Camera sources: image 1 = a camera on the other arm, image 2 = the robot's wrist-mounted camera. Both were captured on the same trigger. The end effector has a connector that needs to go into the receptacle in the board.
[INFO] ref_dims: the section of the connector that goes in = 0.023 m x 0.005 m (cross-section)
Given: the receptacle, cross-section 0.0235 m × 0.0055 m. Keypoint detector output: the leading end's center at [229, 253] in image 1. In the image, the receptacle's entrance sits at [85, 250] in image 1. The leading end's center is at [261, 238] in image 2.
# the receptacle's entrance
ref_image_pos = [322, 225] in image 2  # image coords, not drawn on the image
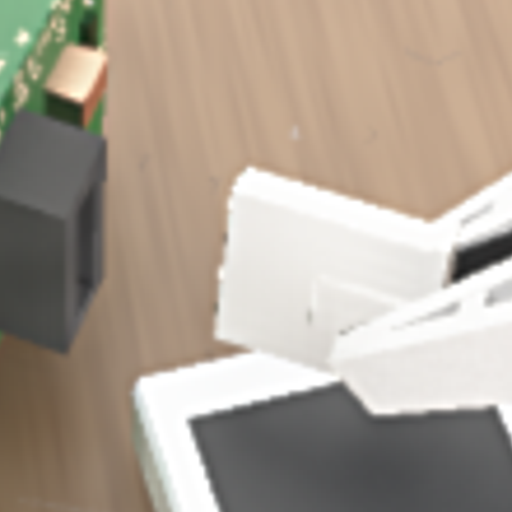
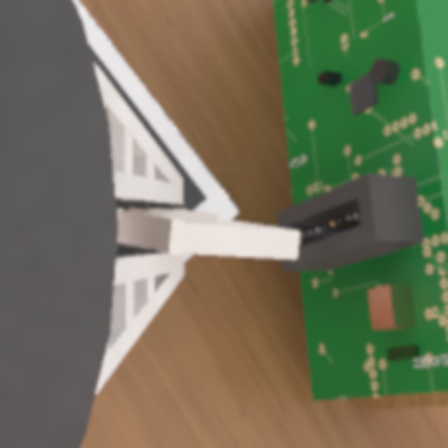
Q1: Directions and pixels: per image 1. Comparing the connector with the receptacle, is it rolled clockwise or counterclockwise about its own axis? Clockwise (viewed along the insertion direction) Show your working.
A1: Across its leading end, its midline runs from [219, 326] to [239, 177]
Matched to the receptacle, that would run from [229, 306] to [228, 197]
So it's rolled about 18° clockwise
Answer: Clockwise

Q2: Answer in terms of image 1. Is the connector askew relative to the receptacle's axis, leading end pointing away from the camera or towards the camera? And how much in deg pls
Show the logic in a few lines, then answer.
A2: If it were straight, the connector would be seen about 81° from end-on
It's seen about 78° from end-on
Its back end leans 81 - 78 = 3° towards the camera, so its leading end points away from the camera
Answer: Away, 3°

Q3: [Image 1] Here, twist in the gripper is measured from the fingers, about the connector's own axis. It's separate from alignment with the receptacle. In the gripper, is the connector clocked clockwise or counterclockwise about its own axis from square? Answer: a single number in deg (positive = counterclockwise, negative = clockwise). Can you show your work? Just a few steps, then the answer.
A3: Across its leading end, its midline runs from [219, 326] to [239, 177]
Square in the fingers, that would run from [222, 320] to [236, 182]
So it's rolled about 5° clockwise
Answer: -5
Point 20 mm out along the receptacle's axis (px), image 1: [238, 304]
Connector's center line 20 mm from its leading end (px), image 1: [388, 305]
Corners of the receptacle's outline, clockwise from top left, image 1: [94, 177], [93, 284], [77, 318], [76, 212]
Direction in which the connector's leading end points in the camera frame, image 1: [-0.90, -0.28, 0.33]
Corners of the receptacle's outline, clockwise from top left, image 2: [288, 225], [357, 197], [361, 225], [290, 250]
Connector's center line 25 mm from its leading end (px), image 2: [141, 230]
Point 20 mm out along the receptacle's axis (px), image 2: [235, 221]
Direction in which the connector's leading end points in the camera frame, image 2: [0.86, 0.06, 0.50]
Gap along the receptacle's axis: 17.0 mm
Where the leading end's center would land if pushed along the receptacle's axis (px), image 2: [335, 241]
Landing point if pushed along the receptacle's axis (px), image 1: [98, 208]
